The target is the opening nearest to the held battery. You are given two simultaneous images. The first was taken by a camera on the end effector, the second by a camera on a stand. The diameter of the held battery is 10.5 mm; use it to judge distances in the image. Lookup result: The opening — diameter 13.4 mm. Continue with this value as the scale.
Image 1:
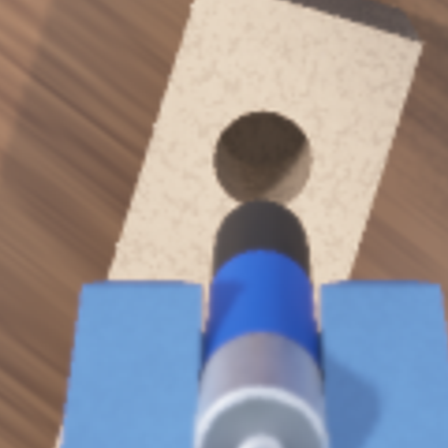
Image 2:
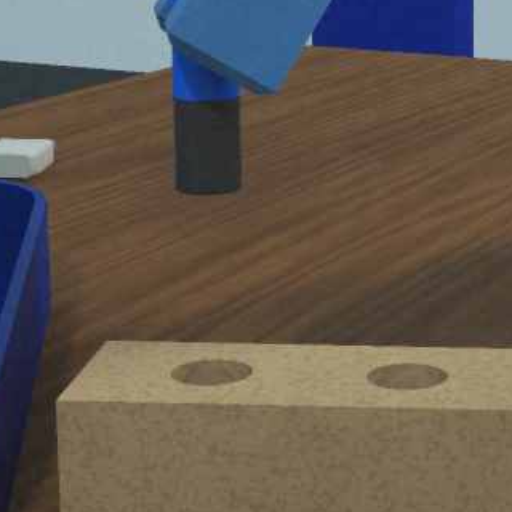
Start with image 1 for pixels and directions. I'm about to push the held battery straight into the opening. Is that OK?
Yes. It's lined up and straight, so guide it straight in.

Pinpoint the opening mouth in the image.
x=262, y=160

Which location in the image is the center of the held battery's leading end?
x=261, y=245

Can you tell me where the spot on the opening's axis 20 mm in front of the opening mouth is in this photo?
x=263, y=211

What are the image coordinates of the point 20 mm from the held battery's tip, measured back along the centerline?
x=261, y=323

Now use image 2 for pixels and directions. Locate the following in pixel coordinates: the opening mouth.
x=211, y=372

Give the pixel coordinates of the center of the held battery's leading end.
x=208, y=189

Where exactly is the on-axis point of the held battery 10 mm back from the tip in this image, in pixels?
x=207, y=128

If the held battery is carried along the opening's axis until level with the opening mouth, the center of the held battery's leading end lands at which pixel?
x=212, y=372

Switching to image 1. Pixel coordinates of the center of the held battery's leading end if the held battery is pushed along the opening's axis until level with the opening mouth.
x=261, y=161
